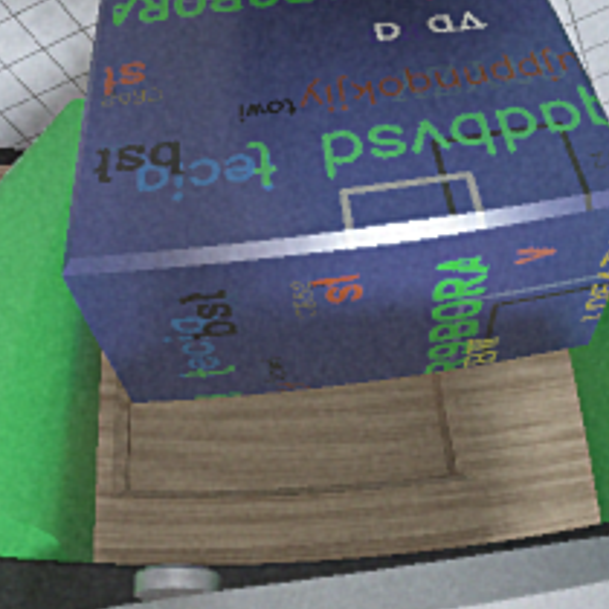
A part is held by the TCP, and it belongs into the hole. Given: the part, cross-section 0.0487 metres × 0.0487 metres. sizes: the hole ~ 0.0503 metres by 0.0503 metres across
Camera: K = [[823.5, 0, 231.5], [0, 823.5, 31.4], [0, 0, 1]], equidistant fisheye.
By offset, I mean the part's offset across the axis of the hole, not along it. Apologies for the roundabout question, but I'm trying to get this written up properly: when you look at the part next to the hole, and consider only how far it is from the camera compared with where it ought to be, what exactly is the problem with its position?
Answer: It's too close to the camera

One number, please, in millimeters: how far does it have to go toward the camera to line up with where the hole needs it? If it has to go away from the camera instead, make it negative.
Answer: -3 mm

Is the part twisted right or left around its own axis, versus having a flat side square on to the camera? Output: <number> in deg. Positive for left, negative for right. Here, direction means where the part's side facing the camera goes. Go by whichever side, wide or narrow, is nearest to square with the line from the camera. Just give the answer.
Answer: -3

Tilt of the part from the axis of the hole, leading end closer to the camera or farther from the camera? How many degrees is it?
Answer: Farther, 2 degrees

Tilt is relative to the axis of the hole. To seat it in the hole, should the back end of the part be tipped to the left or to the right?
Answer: right

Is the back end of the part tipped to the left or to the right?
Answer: left
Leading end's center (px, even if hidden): (339, 207)
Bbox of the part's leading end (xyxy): [144, 57, 575, 398]
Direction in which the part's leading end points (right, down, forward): [0.14, 0.76, 0.63]
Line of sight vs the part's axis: 38 degrees
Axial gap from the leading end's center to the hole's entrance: 41 mm
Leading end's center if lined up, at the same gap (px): (310, 180)
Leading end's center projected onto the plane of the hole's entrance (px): (306, 362)
